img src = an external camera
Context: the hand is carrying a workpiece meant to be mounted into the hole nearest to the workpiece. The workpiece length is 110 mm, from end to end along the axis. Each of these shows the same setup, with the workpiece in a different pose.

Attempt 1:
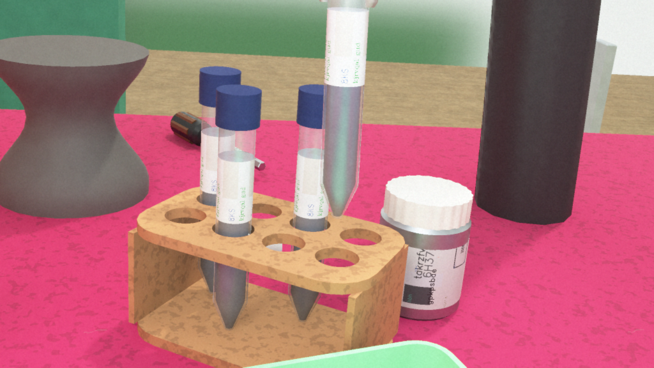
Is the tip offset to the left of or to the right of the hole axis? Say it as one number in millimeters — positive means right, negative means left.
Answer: -1
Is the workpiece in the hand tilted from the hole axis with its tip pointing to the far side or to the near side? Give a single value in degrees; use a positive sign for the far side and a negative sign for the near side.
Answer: -1
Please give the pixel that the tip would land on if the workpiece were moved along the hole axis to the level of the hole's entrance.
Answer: (333, 255)

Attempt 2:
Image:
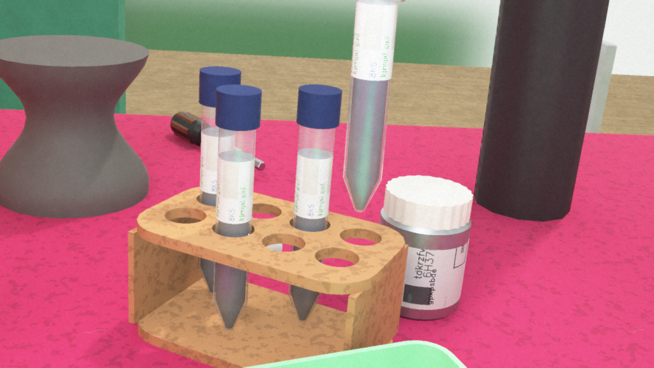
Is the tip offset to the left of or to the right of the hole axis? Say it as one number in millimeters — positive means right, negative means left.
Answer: 7
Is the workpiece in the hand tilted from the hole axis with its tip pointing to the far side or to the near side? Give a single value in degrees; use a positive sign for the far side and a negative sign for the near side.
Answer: -1
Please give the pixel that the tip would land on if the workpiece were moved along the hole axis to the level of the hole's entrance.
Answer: (354, 256)
